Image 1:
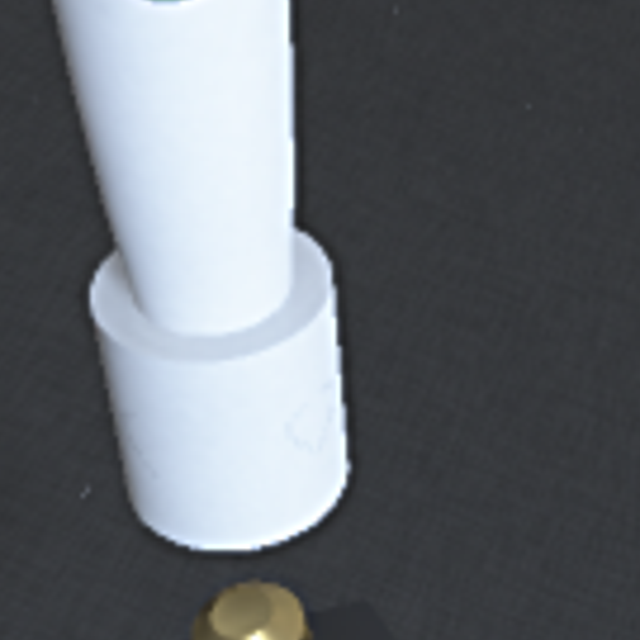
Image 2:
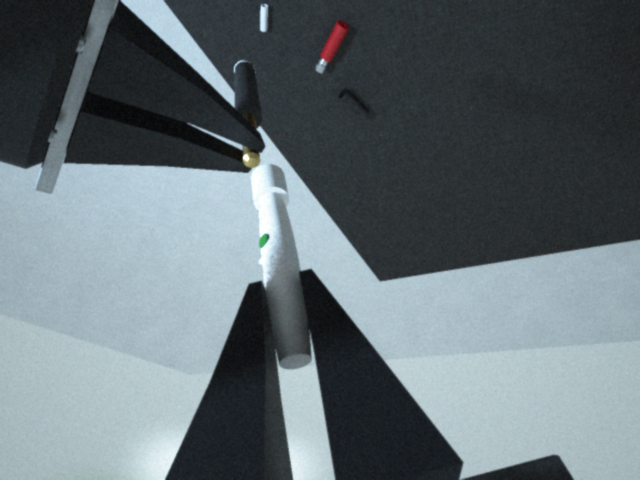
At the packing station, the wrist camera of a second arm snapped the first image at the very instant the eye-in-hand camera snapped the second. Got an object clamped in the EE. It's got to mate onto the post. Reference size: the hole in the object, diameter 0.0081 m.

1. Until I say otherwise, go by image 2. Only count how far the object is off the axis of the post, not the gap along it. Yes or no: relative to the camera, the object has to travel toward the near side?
Yes

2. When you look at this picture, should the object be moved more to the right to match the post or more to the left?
left

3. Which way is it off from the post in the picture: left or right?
Right

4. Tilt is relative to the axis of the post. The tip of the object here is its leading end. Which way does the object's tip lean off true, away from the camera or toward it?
Toward

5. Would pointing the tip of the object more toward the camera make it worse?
Yes
